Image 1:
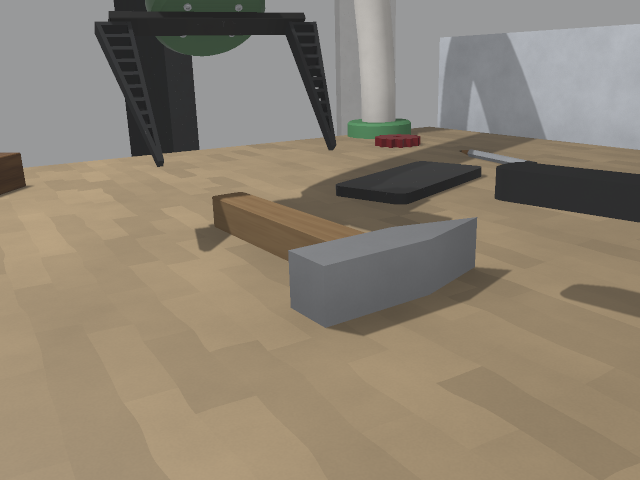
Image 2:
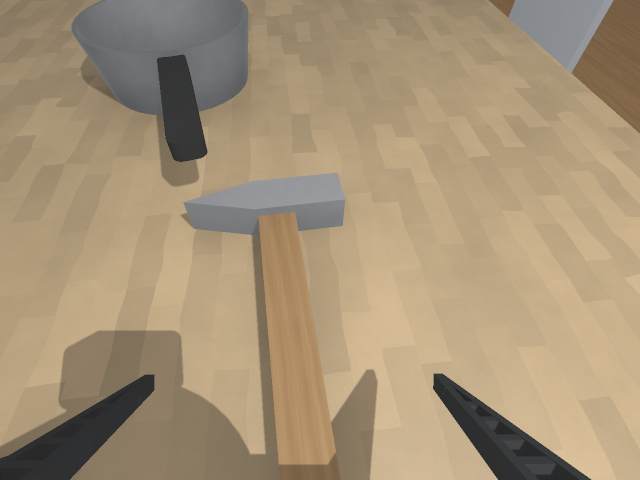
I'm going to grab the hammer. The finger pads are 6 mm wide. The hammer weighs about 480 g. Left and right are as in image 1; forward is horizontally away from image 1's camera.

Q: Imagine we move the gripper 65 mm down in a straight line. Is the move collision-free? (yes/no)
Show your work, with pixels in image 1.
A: Path of the gripper's tip: (251, 155) to (257, 257)
Height above the table: 49 mm to -15 mm
After 49 mm, a finger hits the table at (330, 222).
Answer: no
